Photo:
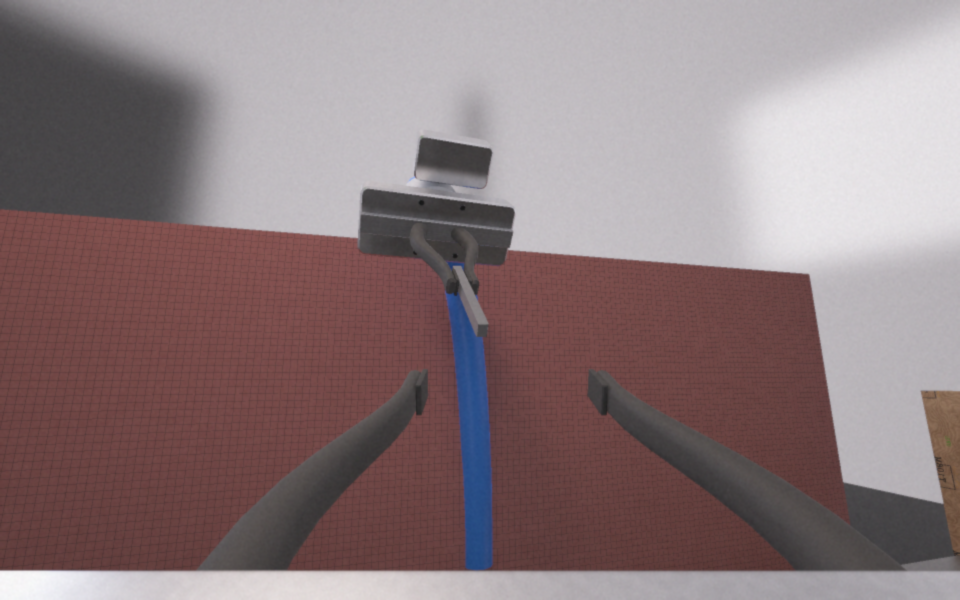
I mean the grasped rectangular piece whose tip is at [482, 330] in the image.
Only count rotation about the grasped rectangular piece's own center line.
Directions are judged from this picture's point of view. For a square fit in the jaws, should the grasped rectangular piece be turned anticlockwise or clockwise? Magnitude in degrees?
Clockwise, 4 degrees
